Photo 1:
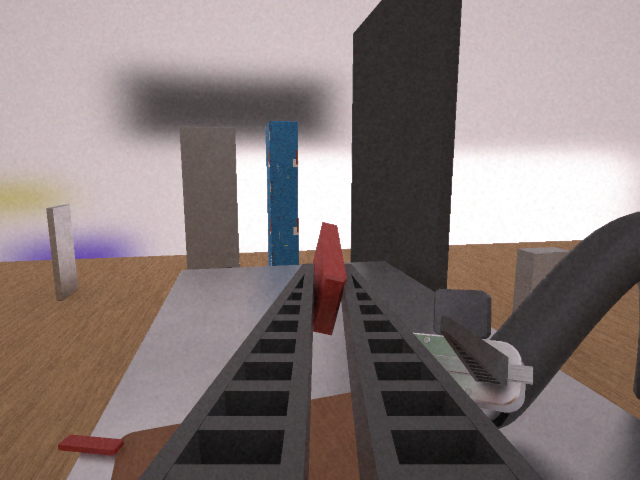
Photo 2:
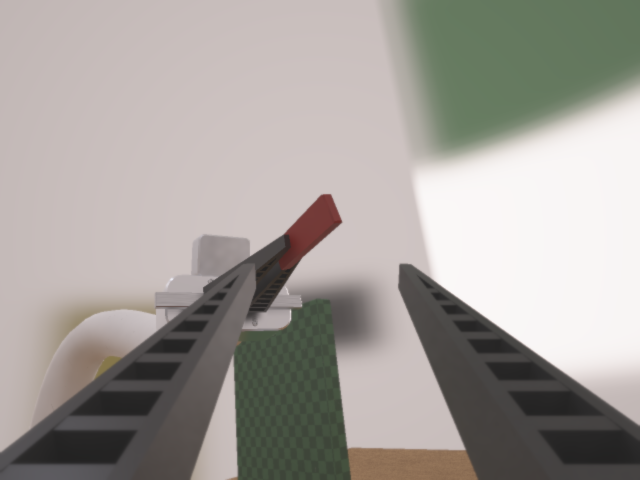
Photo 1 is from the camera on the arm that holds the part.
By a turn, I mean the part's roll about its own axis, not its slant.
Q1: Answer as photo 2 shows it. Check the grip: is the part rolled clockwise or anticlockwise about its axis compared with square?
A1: Anticlockwise
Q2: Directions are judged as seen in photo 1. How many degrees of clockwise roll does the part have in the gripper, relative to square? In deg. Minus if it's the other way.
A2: 13
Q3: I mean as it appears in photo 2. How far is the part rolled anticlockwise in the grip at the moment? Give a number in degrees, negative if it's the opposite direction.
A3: 13
